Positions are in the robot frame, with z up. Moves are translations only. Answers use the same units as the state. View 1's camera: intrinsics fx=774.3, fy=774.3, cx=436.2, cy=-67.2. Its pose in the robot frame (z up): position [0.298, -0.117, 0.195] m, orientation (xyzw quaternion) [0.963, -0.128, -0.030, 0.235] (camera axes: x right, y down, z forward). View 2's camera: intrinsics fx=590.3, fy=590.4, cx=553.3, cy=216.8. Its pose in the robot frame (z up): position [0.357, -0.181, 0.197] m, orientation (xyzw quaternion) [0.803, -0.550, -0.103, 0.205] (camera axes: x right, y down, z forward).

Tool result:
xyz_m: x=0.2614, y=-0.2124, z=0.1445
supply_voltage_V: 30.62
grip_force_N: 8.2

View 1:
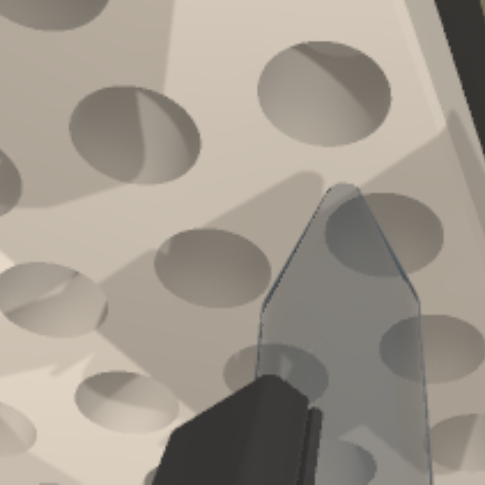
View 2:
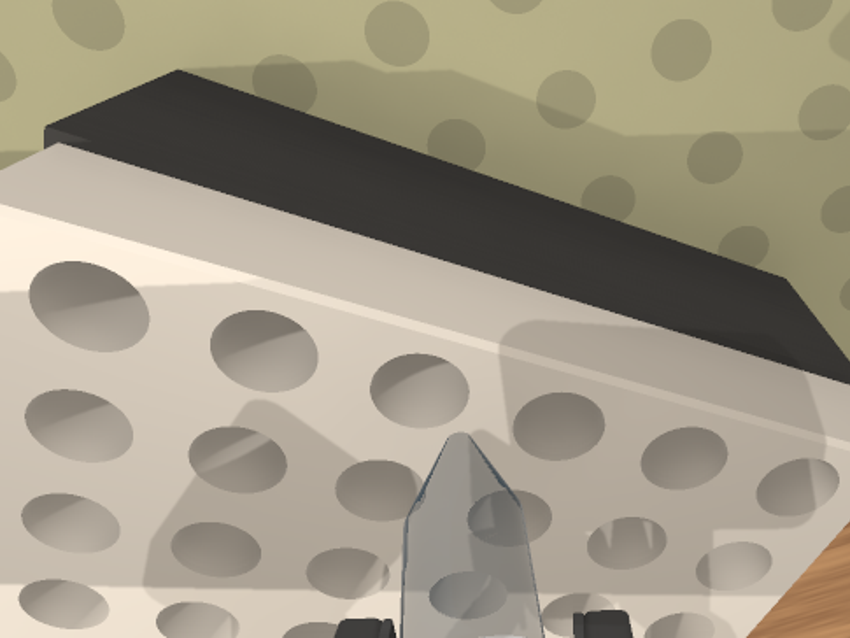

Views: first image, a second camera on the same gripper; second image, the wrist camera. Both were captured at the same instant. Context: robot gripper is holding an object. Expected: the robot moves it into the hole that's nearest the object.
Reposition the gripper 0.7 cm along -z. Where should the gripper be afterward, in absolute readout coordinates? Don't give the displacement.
x=0.2614, y=-0.2124, z=0.1375

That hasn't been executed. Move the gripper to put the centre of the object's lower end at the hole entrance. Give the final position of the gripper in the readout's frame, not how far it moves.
x=0.2599, y=-0.2022, z=0.1314
